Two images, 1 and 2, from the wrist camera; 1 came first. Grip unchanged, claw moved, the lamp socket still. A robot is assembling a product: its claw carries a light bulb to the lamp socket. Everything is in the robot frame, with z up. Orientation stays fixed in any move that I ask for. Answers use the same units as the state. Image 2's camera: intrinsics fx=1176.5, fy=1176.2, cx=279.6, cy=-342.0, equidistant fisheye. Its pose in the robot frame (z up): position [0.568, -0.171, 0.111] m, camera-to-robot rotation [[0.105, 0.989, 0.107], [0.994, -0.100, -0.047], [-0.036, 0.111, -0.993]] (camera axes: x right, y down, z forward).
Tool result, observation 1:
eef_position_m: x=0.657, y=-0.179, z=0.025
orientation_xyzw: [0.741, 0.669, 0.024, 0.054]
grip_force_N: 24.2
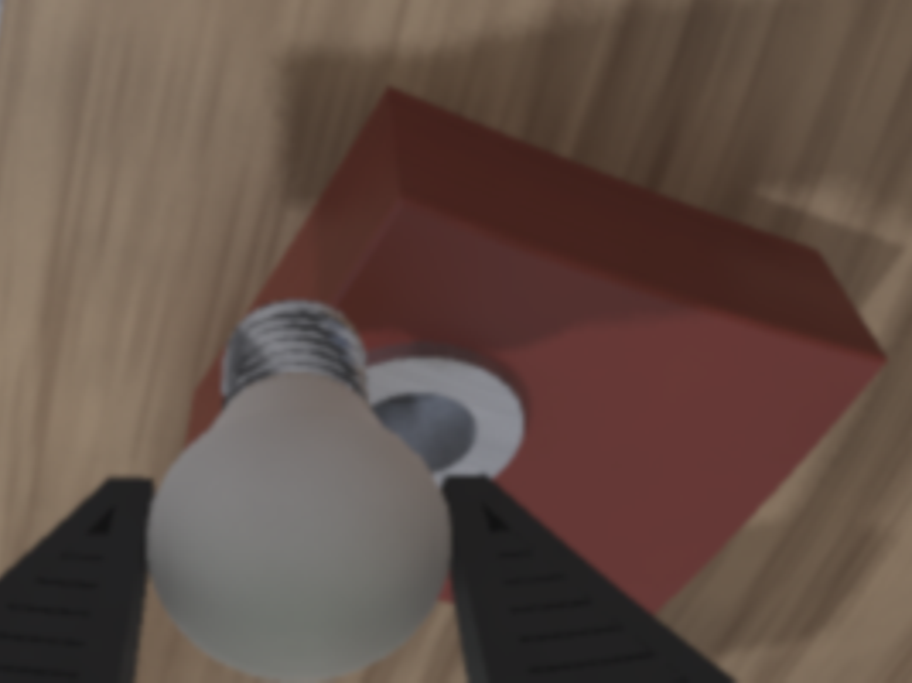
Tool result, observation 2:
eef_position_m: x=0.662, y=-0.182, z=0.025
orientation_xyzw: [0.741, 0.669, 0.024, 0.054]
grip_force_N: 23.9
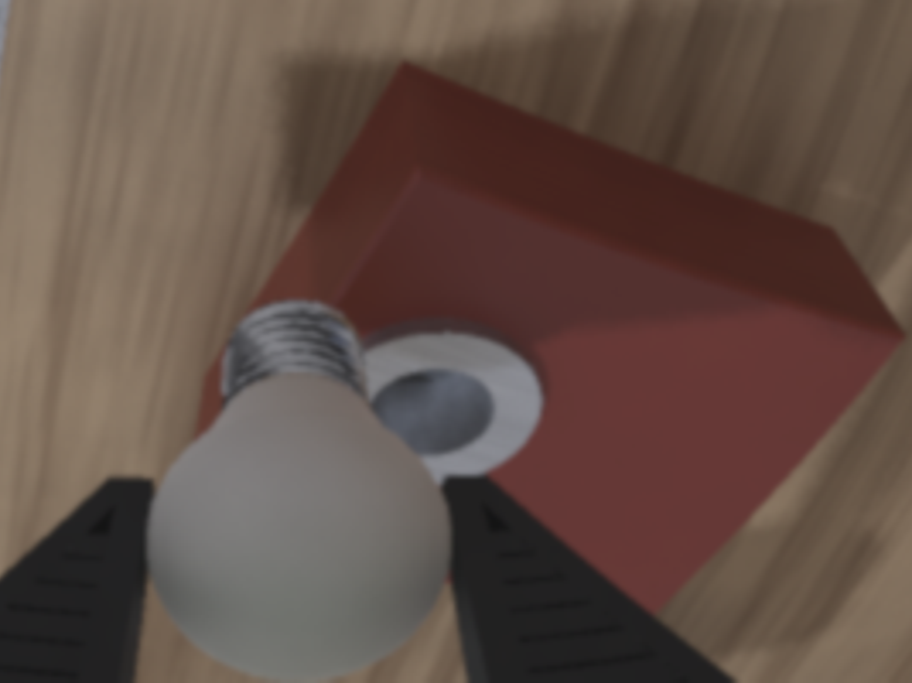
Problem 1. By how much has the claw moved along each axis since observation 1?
x=0.005, y=-0.003, z=0.000

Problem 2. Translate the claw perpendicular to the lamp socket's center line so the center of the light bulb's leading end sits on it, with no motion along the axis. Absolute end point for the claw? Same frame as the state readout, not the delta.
x=0.686, y=-0.166, z=0.025

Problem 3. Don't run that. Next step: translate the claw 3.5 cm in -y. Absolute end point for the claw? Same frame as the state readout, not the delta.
x=0.662, y=-0.217, z=0.025
